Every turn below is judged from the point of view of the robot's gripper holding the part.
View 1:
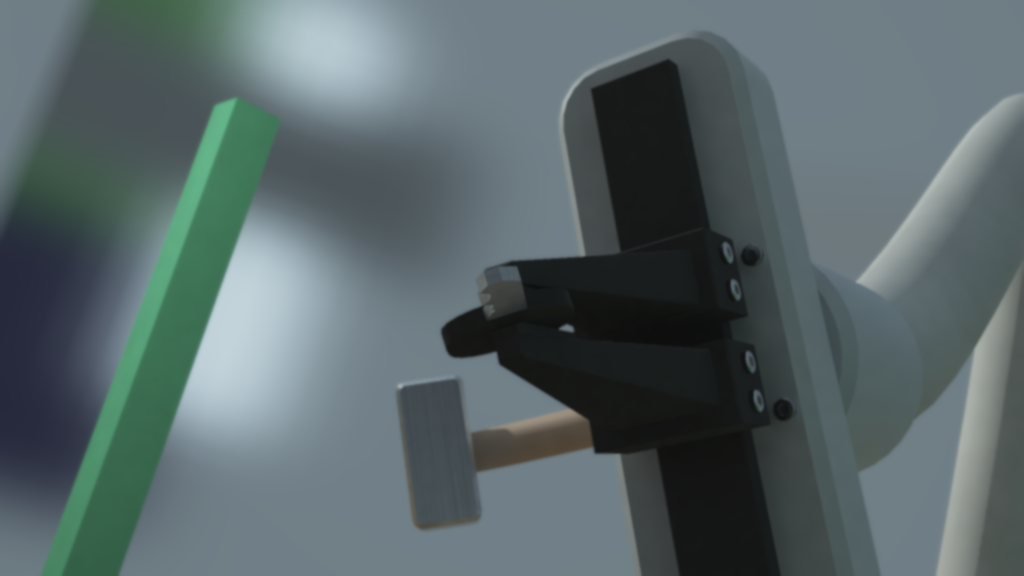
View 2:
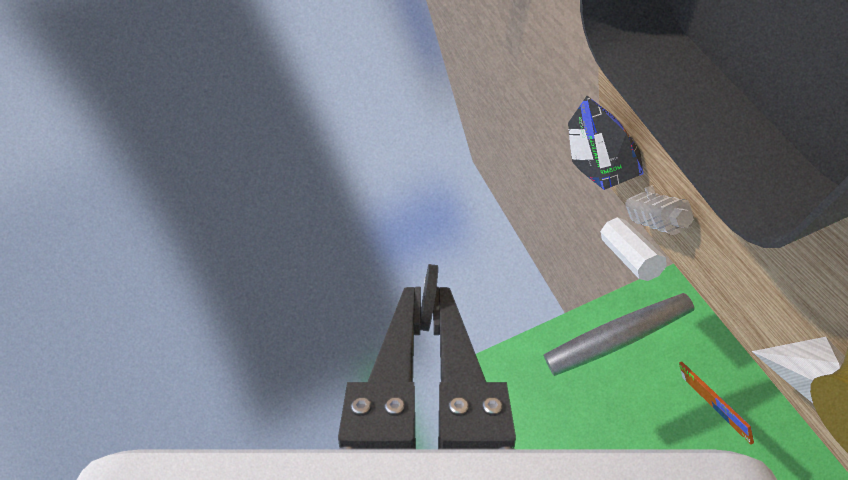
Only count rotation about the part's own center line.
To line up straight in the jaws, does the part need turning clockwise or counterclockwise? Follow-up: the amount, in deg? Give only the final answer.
counterclockwise, 9°

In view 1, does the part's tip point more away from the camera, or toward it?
toward
